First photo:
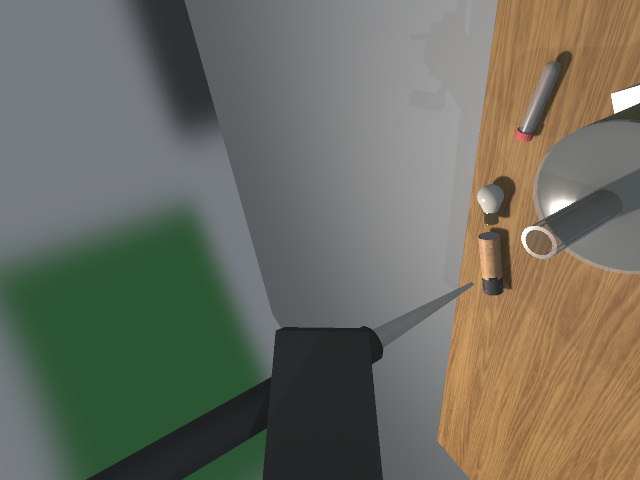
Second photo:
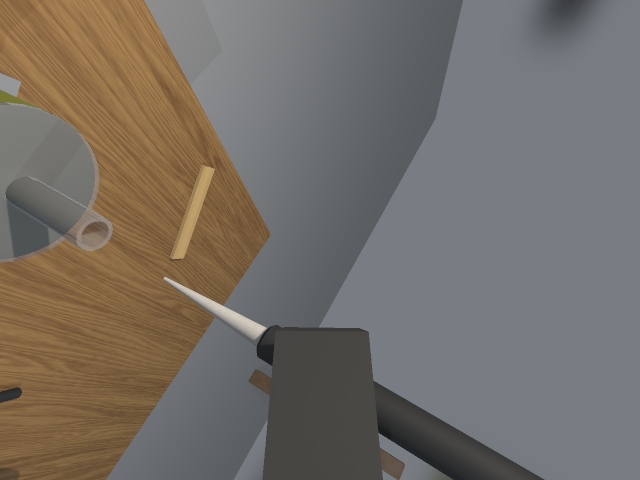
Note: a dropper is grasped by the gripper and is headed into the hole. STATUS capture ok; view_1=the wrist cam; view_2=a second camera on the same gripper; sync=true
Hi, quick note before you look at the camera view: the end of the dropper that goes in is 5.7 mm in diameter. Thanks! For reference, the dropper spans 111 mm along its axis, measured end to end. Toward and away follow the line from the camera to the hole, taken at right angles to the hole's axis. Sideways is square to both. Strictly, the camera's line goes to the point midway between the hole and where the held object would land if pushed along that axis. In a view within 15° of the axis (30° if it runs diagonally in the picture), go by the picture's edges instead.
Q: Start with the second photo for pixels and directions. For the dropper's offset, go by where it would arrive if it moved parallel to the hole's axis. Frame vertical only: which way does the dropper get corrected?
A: Toward the top
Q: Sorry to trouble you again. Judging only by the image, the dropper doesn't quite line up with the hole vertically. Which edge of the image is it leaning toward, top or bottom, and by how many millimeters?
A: Bottom, 0.8 mm
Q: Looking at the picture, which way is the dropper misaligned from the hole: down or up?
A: Down
